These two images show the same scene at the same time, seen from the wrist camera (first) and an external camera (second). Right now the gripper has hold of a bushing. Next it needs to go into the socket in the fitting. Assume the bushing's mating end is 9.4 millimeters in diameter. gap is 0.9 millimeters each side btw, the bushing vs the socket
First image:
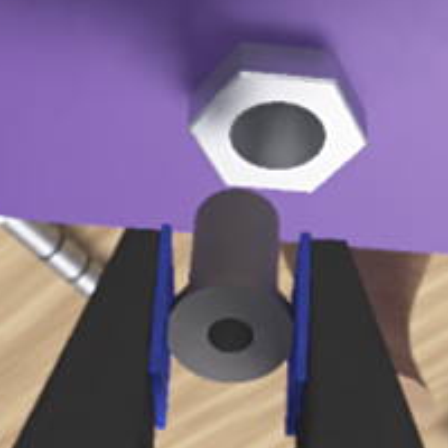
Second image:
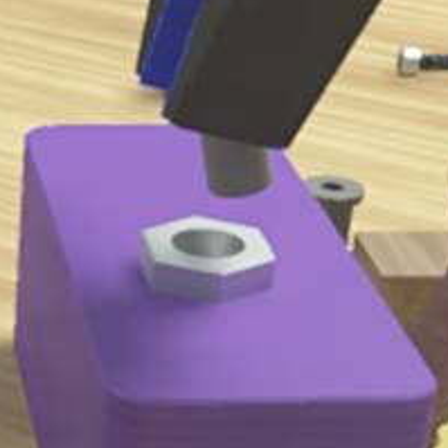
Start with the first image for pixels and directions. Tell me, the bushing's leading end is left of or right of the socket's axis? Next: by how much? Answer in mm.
4.4 mm left
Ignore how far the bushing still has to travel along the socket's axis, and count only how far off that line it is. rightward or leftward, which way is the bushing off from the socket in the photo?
leftward
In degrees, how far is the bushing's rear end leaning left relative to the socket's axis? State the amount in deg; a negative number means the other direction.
0.6
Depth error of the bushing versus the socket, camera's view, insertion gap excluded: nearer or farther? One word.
farther
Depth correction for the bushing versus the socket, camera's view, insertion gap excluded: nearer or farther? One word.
nearer
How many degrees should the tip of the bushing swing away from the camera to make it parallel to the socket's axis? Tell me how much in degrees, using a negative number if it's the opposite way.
-13.5
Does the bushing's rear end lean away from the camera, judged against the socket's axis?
No
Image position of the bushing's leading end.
(237, 223)
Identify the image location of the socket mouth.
(277, 136)
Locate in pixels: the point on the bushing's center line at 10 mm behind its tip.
(233, 280)
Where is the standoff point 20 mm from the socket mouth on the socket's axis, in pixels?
(276, 274)
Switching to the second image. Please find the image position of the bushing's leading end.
(240, 183)
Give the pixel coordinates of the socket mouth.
(208, 243)
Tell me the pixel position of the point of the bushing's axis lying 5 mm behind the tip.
(235, 151)
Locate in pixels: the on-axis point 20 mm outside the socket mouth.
(221, 115)
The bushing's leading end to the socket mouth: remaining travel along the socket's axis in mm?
11.2 mm
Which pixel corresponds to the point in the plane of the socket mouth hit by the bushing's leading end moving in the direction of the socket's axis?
(232, 254)
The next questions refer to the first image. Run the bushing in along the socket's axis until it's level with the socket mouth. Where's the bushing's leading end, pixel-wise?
(239, 150)
